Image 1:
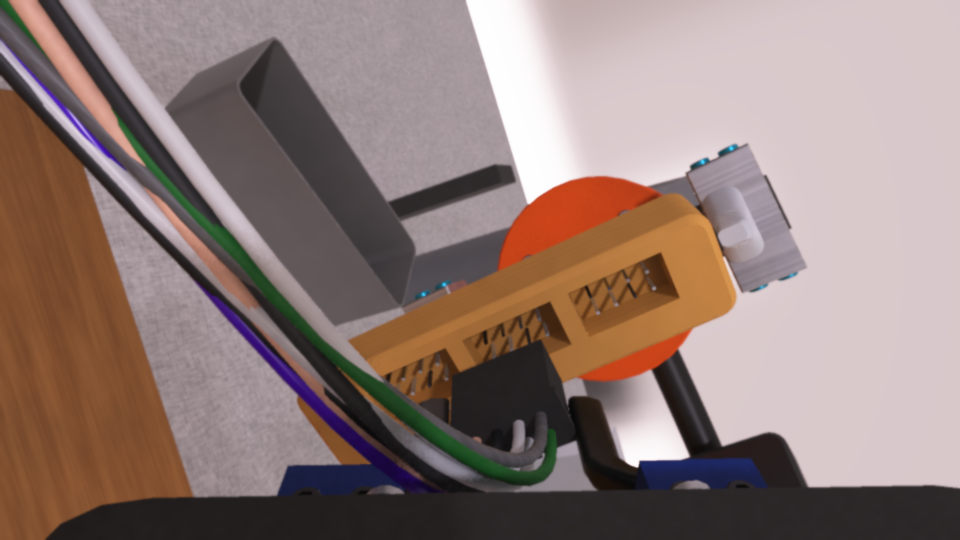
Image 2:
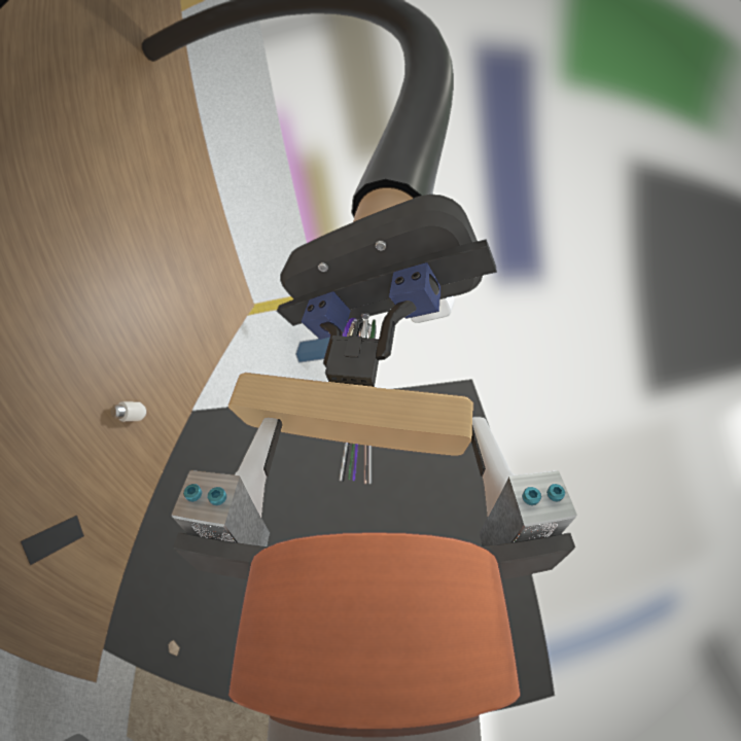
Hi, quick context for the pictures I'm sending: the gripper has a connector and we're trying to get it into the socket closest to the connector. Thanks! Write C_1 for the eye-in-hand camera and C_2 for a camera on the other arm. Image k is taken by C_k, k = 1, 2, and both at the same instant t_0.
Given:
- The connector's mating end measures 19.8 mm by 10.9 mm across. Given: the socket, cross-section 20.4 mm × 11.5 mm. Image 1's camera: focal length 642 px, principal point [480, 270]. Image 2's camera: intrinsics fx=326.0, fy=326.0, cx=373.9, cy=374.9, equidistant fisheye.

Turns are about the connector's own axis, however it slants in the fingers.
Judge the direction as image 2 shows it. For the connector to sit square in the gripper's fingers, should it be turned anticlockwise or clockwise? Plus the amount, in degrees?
anticlockwise, 25°

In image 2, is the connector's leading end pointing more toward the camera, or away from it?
toward

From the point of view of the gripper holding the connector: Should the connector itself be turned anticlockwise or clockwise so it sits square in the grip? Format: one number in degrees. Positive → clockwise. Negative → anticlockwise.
+25
